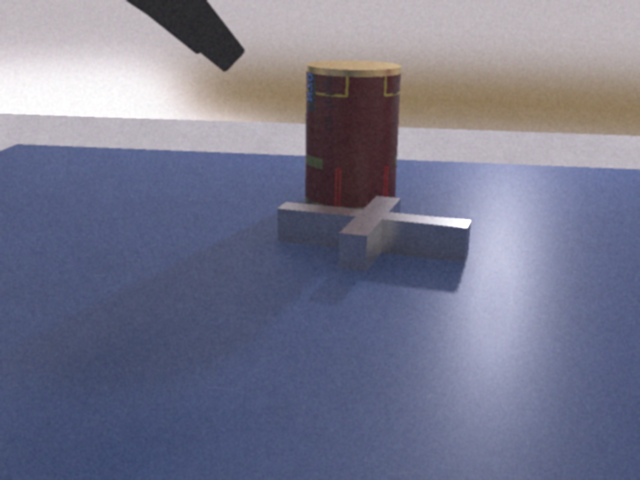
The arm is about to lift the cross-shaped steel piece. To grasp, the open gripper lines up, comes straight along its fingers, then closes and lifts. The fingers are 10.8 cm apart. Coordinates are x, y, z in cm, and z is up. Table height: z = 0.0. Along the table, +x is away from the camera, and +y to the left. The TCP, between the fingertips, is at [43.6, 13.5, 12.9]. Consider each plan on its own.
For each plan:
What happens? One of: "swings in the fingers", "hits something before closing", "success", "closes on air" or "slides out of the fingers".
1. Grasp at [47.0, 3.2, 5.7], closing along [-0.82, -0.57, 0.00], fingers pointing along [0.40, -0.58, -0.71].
closes on air
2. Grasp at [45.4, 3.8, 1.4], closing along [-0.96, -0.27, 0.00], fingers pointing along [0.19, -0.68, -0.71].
slides out of the fingers
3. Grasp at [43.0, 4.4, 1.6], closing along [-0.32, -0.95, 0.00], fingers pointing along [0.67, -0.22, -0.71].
success
